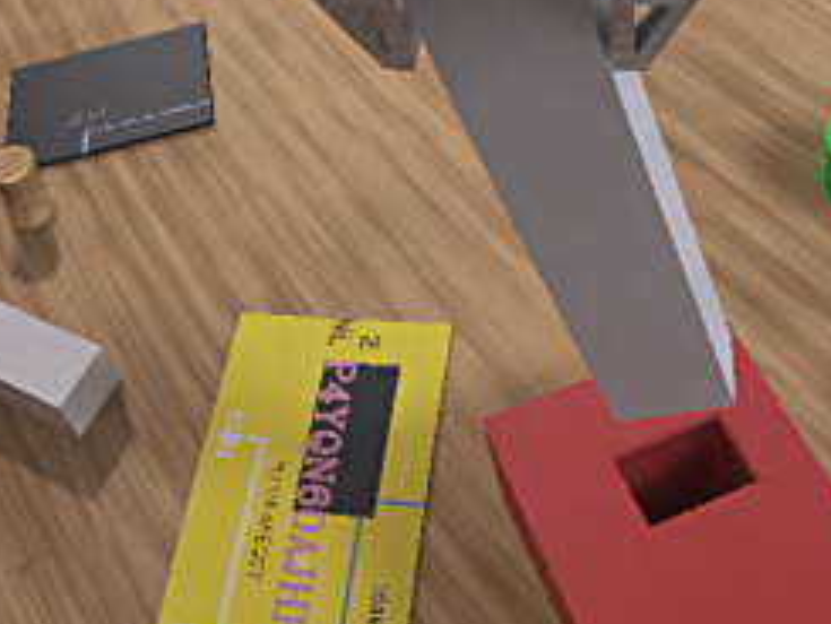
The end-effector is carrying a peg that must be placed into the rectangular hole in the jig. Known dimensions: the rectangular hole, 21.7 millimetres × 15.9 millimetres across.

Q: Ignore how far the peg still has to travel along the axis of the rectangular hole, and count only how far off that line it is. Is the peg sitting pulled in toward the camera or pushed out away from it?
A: Pulled in toward the camera, 1.2 mm.
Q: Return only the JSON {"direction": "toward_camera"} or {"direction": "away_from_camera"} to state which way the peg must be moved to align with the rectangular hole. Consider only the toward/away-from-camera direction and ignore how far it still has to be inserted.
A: {"direction": "away_from_camera"}
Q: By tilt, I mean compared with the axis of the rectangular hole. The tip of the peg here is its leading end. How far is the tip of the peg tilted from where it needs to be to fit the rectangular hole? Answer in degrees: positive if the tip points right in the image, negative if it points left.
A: +13°
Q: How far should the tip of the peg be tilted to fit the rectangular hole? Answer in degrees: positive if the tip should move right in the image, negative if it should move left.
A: -13°
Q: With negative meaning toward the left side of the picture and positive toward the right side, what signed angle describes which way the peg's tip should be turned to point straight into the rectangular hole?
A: -13°
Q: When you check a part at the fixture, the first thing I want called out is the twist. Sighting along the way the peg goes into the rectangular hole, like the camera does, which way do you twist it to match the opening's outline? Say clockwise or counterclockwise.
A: counterclockwise
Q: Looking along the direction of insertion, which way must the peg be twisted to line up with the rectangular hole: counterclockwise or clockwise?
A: counterclockwise
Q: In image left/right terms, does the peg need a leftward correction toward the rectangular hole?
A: No
